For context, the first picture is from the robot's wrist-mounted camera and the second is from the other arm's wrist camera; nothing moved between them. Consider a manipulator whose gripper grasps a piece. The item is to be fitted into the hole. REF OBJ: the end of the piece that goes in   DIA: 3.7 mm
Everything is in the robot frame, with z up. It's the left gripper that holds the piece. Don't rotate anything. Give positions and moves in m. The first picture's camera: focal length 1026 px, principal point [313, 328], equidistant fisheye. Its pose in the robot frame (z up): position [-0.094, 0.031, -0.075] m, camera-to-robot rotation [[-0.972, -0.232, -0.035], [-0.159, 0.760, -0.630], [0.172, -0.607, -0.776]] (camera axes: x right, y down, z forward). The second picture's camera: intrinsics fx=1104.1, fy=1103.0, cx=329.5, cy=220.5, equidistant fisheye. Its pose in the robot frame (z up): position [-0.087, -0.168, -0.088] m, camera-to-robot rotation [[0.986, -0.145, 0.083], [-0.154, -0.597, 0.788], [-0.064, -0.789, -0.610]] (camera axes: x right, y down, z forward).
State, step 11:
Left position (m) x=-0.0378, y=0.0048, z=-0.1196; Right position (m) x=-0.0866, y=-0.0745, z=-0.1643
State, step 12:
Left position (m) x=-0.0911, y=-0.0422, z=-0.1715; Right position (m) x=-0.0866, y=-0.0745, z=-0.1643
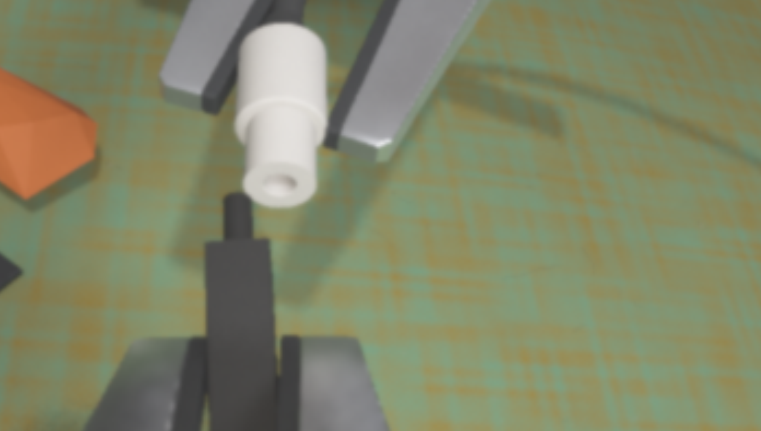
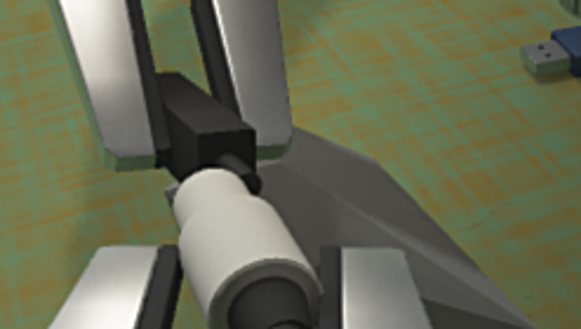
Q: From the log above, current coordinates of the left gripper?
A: x=-0.0911, y=-0.0422, z=-0.1715
